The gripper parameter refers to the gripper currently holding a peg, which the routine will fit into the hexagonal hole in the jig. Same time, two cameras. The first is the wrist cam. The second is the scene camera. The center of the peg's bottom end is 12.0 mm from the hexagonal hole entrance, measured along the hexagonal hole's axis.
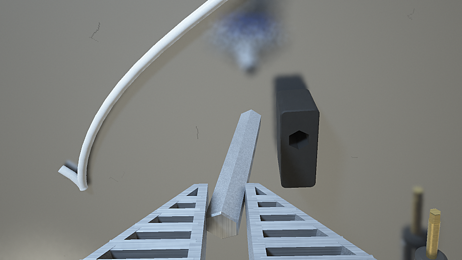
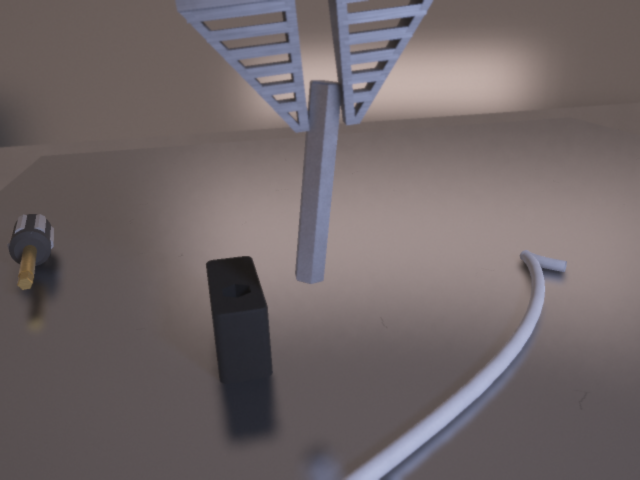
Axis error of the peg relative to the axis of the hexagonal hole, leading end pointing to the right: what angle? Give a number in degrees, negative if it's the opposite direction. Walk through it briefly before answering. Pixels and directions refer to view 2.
Leading end at [309, 278]
50 mm back along its center line: [319, 154]
If it were straight, that would be at [303, 154]
The difference has a component of 16.6 px to the right
At about 2.71 px/mm, that's 16.6 / 2.71 = 6.1 mm
Its rear end leans asin(6.1 / 50) = 7° that way, so its leading end points to the left
Final answer: -7

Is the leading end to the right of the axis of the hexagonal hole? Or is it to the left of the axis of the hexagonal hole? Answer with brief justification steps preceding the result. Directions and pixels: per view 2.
Leading end at [309, 278], hexagonal hole at [236, 290]
Gap along the axis ≈ 12.0 mm
Pushed straight in, it lands at [310, 305]
Its miss has a component of 72.5 px to the right
Scale that way ≈ 2.39 px/mm
Offset = 72.5 / 2.39 = 30.3 mm
Final answer: right

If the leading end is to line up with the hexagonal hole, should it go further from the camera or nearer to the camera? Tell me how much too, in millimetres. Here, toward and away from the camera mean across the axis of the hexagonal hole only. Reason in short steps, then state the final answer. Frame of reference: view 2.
View 2: leading end at [309, 278], hexagonal hole at [236, 290]
View 1: leading end at [251, 119], hexagonal hole at [298, 140]
Let g be the gap along the axis, d the offset away from view 2's camera, and s the offset to the right in view 2
s ≈ 30.3 mm
In view 2 it looks 1.7 mm out along the axis: 0.9 g + 0.44 d - 0.03 s = 1.7
In view 1 it looks -17.4 mm out along the axis: 0.54 g + 0.79 d - 0.3 s = -17.4
Solving: g = 12.1 mm, d = -18.8 mm
Final answer: further, 18.8 mm

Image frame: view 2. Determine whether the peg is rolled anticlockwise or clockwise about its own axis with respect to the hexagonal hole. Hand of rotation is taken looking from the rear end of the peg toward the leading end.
clockwise

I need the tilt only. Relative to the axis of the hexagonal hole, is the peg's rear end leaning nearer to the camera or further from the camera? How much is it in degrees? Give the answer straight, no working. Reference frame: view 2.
0°

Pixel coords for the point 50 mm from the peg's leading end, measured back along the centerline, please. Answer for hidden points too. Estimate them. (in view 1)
[235, 176]

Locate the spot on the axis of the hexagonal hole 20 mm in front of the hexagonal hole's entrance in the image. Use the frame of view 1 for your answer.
[304, 158]

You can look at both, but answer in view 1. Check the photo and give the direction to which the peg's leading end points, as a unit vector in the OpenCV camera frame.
[0.19, -0.48, 0.86]

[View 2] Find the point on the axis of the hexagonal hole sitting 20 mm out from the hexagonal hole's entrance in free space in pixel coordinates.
[232, 247]

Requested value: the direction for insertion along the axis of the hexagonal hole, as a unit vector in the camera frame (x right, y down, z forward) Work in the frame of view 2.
[0.04, 0.93, 0.37]

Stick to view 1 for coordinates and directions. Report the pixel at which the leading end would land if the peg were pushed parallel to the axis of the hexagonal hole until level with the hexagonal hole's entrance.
[251, 109]
